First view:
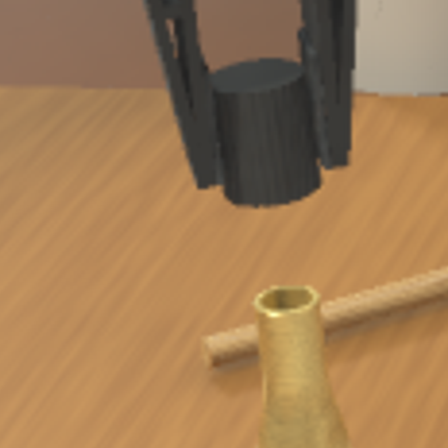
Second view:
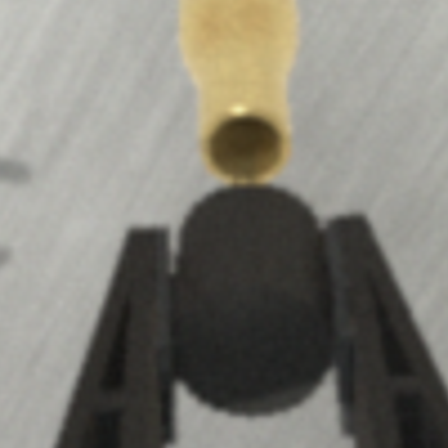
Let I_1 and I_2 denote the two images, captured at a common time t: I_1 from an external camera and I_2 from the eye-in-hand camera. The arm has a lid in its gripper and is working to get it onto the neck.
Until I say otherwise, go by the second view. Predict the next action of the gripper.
It's lined up and straight, so guide it straight on.
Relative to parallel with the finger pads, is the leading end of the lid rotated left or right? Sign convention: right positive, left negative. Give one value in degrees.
+2
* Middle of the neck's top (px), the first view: (286, 298)
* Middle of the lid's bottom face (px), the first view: (273, 188)
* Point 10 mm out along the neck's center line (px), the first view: (279, 242)
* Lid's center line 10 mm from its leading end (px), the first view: (263, 129)
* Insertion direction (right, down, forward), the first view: [0.05, 0.89, 0.46]
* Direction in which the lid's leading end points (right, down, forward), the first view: [0.09, 0.90, 0.43]
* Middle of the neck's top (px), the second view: (245, 147)
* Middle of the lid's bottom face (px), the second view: (251, 245)
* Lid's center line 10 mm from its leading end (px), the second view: (251, 299)
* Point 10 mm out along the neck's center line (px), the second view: (248, 195)
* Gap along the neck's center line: 19.5 mm
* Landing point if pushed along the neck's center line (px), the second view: (245, 149)
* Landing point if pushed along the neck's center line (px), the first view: (286, 299)
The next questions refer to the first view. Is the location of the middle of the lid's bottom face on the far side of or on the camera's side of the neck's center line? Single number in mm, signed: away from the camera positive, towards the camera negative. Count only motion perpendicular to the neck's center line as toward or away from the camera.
-0.1
